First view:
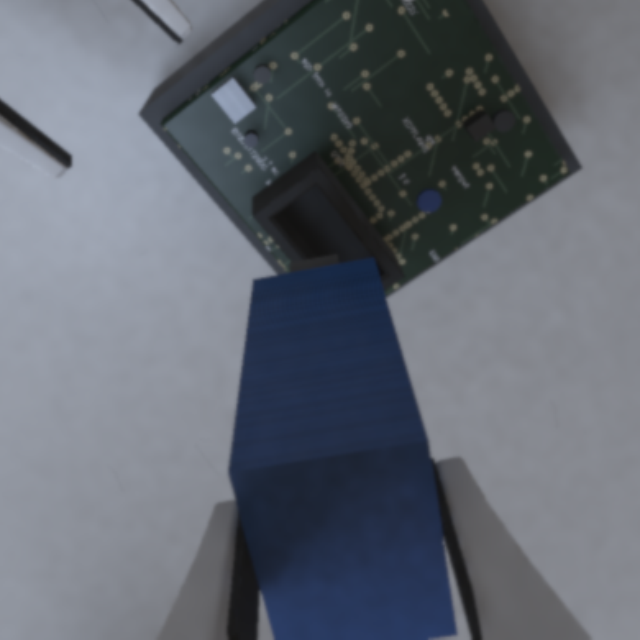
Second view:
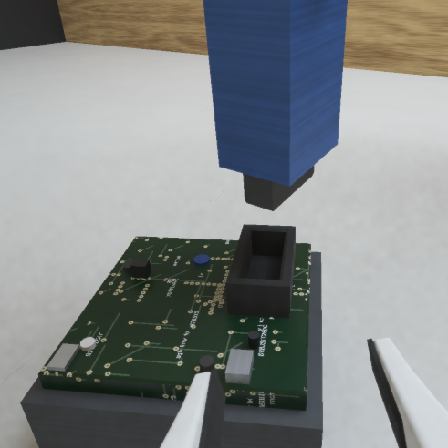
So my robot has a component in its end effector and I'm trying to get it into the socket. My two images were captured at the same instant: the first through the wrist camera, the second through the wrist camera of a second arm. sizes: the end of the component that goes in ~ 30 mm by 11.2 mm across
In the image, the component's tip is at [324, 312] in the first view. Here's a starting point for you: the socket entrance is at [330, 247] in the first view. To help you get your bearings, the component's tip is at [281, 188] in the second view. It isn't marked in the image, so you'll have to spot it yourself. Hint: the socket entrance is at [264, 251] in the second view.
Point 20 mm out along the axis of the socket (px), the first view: [338, 281]
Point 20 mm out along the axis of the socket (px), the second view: [263, 205]
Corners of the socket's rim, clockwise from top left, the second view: [251, 228], [285, 230], [279, 278], [238, 276]
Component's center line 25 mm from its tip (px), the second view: [280, 122]
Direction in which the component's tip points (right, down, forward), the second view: [0.03, 0.84, 0.54]
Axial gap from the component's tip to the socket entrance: 26 mm
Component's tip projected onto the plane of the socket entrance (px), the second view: [281, 249]
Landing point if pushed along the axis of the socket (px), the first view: [316, 265]

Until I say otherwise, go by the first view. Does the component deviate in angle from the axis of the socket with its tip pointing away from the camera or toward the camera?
Away

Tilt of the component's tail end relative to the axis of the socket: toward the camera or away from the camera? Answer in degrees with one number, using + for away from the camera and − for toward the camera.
-4.4

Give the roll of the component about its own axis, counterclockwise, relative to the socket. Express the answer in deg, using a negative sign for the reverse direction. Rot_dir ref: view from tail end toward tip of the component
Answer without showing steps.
-26.0

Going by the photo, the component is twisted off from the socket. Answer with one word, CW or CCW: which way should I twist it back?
CCW

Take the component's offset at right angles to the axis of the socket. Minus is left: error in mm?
-5 mm

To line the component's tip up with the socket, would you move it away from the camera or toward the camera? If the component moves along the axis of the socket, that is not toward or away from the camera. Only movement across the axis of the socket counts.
Toward

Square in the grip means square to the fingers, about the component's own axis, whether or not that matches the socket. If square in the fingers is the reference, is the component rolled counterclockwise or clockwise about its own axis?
Clockwise

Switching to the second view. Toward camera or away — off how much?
1 mm away from the camera.

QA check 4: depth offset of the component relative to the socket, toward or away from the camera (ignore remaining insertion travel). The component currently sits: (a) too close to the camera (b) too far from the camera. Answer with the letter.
b
